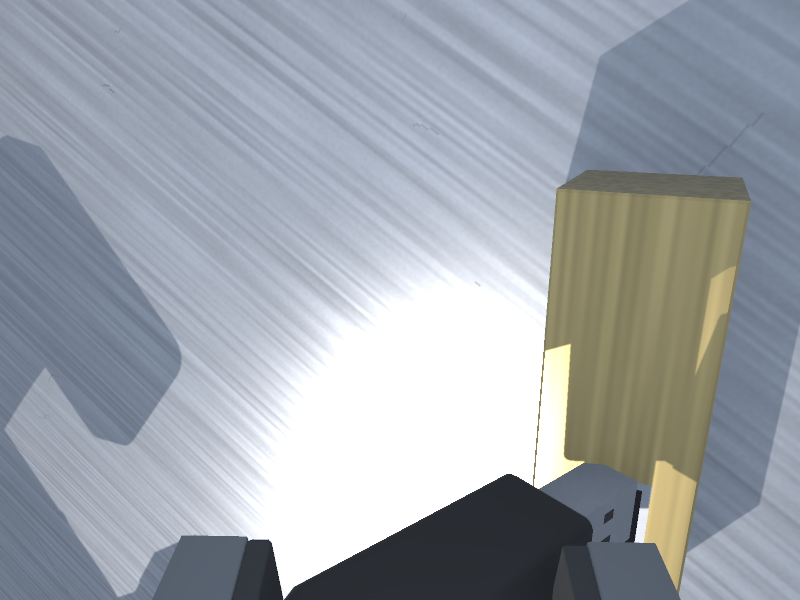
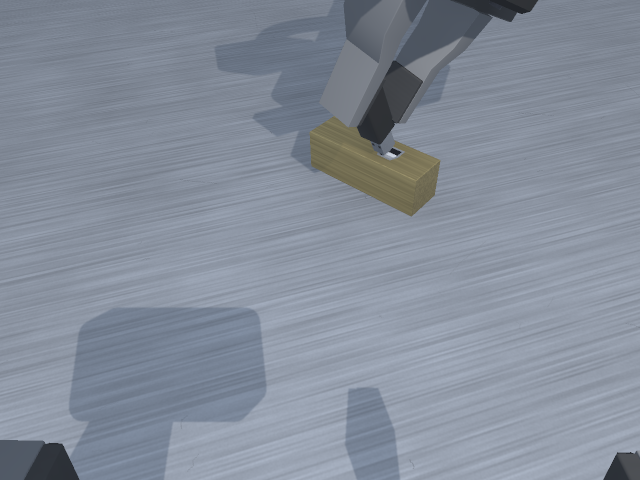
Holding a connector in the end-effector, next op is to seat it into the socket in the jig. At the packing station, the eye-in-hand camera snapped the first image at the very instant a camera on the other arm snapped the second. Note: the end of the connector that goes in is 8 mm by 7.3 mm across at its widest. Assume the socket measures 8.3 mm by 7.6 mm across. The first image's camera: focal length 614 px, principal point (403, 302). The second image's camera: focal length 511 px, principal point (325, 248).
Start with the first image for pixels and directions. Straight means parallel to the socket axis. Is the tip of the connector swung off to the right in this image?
Yes.

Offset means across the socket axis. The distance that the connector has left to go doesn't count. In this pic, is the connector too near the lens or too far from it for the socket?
Too near
